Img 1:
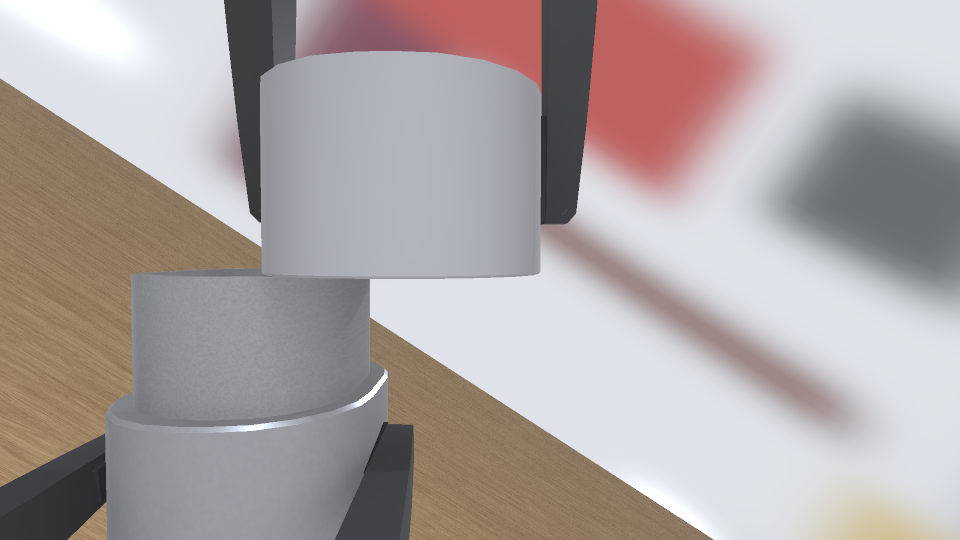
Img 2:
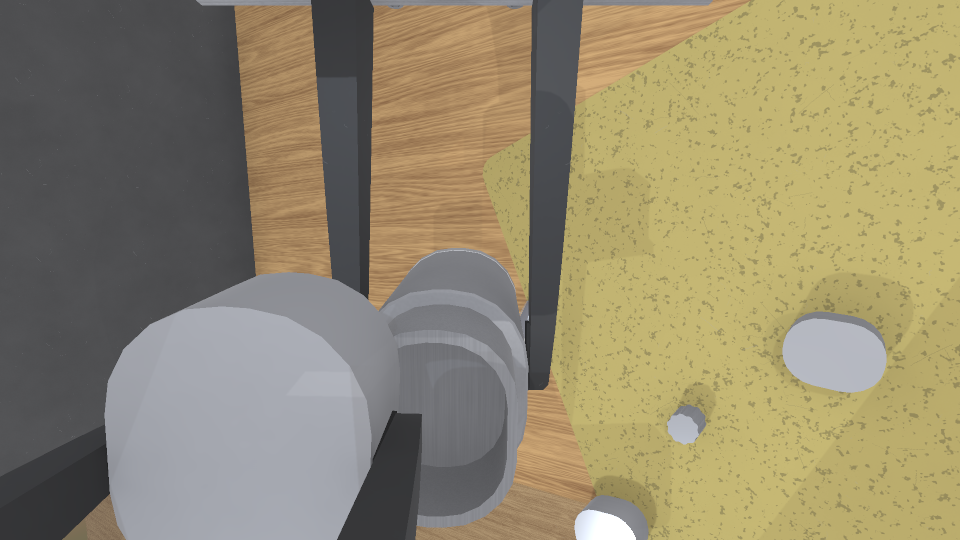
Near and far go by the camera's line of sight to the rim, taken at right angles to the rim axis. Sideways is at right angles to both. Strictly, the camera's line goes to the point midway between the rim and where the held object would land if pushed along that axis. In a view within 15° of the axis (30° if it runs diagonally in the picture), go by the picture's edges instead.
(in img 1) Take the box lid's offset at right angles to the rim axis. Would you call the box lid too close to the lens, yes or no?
Yes
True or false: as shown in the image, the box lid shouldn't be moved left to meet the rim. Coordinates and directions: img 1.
False
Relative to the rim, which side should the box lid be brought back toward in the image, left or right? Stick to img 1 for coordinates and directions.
Left
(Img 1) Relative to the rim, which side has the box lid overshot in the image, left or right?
Right
